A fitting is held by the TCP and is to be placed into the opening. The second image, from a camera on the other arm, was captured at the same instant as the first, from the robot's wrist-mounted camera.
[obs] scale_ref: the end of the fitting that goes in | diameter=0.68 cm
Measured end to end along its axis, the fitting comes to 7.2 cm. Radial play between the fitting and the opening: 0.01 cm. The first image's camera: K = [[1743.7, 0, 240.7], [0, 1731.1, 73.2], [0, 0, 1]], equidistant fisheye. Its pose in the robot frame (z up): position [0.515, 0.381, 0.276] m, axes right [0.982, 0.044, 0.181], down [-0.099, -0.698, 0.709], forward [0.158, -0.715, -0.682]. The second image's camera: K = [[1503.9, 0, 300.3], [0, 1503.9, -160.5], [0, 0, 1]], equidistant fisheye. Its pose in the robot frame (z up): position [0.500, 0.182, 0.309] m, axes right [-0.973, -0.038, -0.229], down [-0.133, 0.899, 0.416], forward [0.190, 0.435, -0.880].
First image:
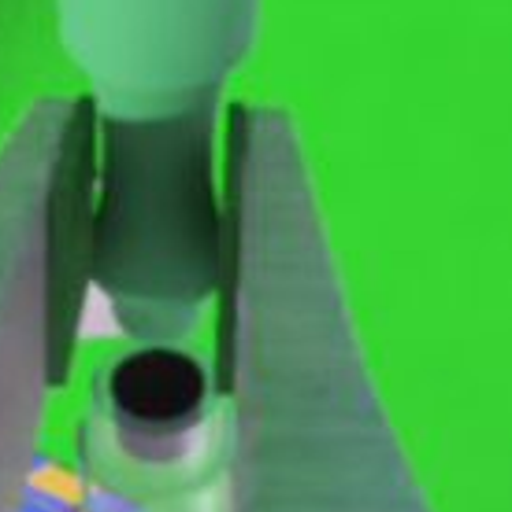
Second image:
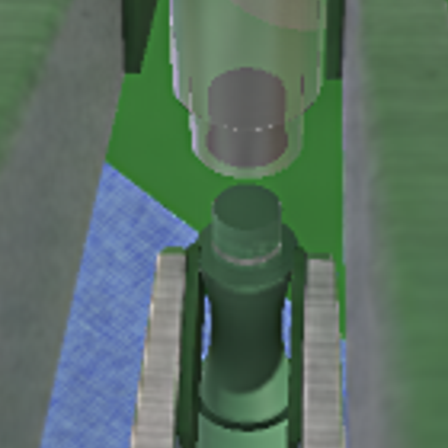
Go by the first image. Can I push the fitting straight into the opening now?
Yes. It's lined up and straight, so slide it straight in.
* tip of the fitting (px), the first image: (157, 310)
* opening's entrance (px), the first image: (157, 383)
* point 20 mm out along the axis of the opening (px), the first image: (155, 204)
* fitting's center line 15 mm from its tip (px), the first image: (157, 168)
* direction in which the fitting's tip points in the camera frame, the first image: [-0.03, 0.75, 0.66]
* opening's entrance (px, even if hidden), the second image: (247, 139)
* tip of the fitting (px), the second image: (247, 206)
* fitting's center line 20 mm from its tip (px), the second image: (246, 340)
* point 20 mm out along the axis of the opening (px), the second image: (248, 284)
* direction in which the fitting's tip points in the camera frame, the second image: [0.03, -0.86, -0.50]
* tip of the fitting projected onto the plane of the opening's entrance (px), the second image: (246, 139)
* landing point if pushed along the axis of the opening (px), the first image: (158, 383)
